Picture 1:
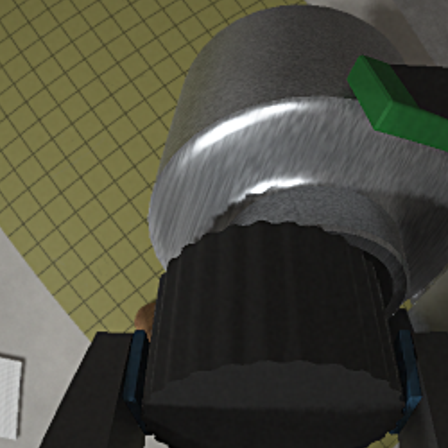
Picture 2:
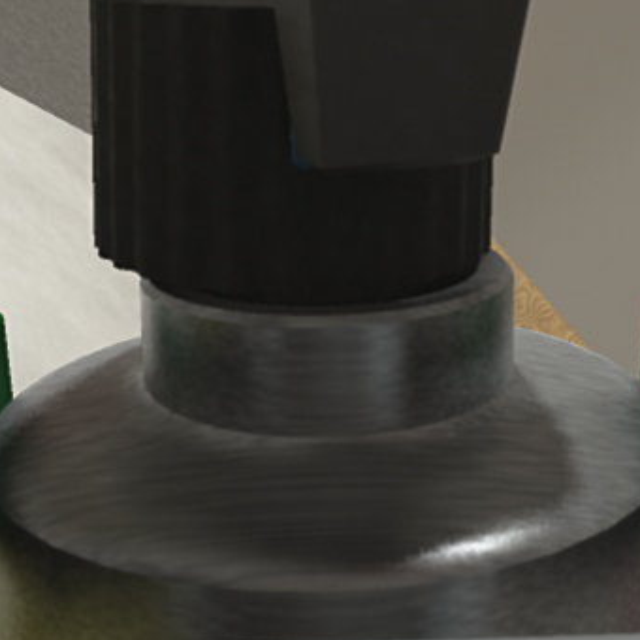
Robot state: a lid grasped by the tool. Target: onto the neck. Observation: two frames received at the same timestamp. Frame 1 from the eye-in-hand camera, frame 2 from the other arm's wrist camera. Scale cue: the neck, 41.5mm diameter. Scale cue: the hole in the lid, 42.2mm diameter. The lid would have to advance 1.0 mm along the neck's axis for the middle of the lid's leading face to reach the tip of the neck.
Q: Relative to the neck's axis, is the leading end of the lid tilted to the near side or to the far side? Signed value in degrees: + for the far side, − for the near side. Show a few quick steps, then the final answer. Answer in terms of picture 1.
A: Leading end at (268, 302)
20 mm back along its center line: (271, 386)
If it were straight, that would be at (268, 387)
The difference has a component of 1.0 px to the near side
At about 2.39 px/mm, that's 1.0 / 2.39 = 0.4 mm
Its back end leans asin(0.4 / 20) = 1° that way, so its leading end points to the far side
So: 1

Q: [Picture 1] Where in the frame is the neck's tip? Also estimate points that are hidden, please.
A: (314, 297)

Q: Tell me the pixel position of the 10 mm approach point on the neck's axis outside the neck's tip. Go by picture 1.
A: (317, 336)

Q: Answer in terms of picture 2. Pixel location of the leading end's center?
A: (294, 237)

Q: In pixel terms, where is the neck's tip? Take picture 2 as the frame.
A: (327, 263)

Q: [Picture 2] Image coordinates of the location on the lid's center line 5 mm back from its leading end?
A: (294, 196)

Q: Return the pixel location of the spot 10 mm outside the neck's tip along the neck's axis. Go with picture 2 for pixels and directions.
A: (325, 175)

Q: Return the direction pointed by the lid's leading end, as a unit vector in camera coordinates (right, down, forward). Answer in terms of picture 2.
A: [-0.01, 0.99, 0.14]

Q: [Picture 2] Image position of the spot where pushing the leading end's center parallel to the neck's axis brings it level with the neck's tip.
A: (294, 245)

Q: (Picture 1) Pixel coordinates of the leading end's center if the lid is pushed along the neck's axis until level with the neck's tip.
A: (268, 298)

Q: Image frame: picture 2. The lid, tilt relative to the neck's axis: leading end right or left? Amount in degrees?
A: Left, 2 degrees

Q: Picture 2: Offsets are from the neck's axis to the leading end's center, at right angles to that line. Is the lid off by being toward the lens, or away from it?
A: Away from the lens, 8.9 mm.

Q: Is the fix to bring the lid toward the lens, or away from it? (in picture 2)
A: Toward the lens, 8.9 mm.
